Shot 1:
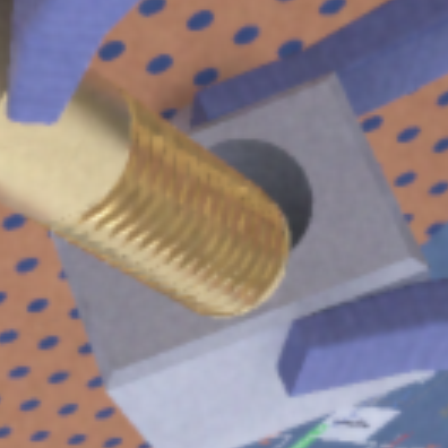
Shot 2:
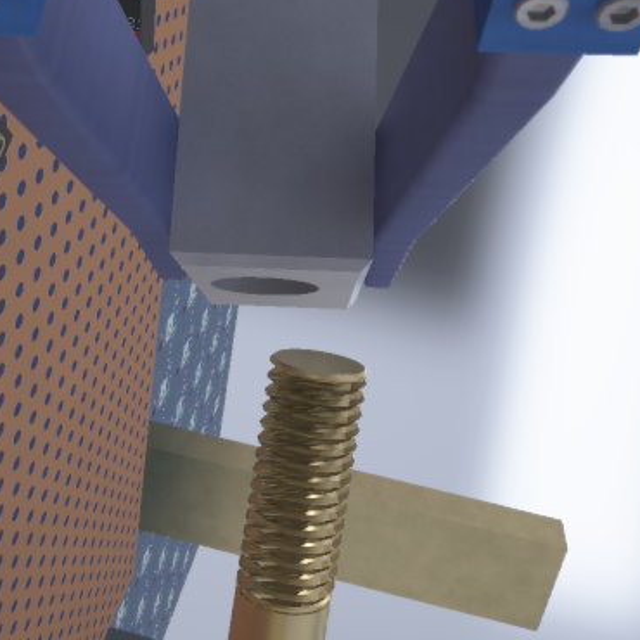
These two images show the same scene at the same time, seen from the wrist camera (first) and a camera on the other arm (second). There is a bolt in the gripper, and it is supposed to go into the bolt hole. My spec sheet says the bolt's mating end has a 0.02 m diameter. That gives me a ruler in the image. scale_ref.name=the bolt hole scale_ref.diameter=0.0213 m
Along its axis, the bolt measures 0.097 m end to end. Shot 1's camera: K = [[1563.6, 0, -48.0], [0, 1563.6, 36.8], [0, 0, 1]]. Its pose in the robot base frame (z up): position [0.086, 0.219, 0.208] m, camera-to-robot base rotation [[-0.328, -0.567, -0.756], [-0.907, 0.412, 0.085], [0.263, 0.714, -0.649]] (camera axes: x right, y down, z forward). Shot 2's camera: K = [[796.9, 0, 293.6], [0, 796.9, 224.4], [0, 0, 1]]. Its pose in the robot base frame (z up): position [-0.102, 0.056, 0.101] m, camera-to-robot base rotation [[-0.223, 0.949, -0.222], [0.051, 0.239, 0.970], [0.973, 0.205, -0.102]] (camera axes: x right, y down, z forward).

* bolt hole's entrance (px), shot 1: (242, 202)
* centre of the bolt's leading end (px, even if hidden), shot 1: (229, 252)
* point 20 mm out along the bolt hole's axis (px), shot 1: (225, 155)
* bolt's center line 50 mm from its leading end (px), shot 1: (43, 133)
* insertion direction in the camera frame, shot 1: [0.27, 0.43, 0.86]
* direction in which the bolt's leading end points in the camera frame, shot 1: [0.57, 0.38, 0.73]
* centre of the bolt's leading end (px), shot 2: (319, 361)
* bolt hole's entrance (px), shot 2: (264, 286)
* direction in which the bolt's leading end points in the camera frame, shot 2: [0.15, -0.99, -0.07]
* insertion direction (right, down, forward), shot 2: [0.04, -0.97, 0.24]
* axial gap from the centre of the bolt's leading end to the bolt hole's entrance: 13.6 mm
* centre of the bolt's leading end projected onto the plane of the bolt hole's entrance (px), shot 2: (321, 292)
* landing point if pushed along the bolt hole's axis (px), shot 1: (240, 280)
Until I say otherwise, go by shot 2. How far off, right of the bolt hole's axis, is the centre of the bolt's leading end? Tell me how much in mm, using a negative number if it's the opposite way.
11.3
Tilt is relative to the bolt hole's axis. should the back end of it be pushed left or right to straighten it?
right
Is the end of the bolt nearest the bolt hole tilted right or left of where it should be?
right
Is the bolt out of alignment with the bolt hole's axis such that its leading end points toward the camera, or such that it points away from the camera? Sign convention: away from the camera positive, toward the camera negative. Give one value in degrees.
-18
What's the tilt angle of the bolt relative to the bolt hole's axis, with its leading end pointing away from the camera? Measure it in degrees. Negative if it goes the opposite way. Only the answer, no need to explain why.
-18
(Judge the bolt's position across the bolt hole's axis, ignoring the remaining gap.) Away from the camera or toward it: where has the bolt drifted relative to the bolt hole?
Away from it
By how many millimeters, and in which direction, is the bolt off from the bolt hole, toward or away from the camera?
4.5 mm away from the camera
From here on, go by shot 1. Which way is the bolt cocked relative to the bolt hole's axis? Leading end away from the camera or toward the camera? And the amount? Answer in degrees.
toward, 6°
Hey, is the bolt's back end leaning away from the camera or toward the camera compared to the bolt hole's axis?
away
